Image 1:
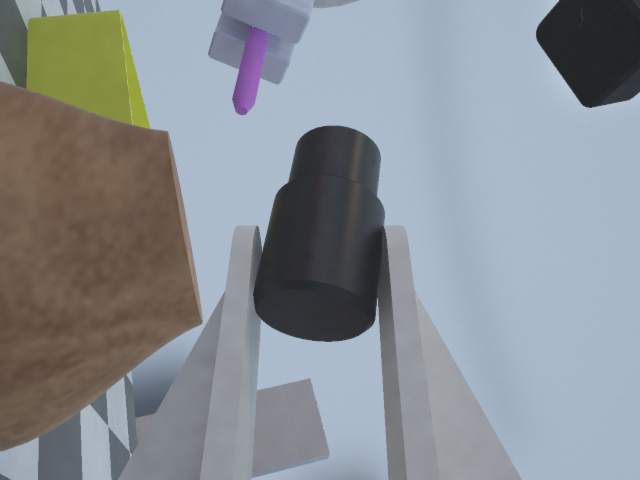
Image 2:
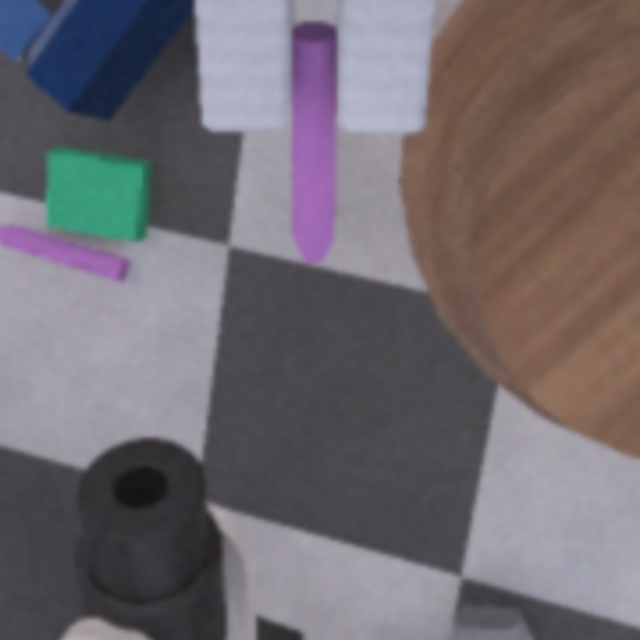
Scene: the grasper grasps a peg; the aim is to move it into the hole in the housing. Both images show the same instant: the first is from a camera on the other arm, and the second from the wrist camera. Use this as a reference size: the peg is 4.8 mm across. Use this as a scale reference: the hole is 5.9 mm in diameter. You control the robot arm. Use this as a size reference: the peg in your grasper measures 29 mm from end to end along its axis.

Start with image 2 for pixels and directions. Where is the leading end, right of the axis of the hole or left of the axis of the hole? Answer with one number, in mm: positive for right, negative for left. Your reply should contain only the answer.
20.6

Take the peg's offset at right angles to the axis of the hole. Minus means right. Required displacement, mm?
20.6 mm

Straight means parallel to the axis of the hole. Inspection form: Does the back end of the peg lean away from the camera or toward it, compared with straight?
The back end leans 3° away from the camera.

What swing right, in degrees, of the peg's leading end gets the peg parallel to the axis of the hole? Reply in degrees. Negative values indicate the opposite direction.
0

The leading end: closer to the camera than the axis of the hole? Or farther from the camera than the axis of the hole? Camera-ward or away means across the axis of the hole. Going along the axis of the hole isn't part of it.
farther

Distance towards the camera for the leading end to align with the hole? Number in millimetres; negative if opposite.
14.0
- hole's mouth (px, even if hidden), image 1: [338, 154]
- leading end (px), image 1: [241, 110]
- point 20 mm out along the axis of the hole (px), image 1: [351, 74]
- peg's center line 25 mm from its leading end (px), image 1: [259, 31]
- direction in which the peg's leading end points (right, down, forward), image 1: [-0.09, 0.84, -0.53]
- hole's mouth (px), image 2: [141, 484]
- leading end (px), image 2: [313, 256]
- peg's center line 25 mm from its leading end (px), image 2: [314, 63]
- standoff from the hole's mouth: 19.8 mm
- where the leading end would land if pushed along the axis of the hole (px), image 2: [312, 378]
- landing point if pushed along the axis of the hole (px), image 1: [218, 185]

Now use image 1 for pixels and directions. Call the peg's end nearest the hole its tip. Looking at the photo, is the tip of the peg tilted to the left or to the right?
To the right.

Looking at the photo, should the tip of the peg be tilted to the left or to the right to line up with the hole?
To the left.
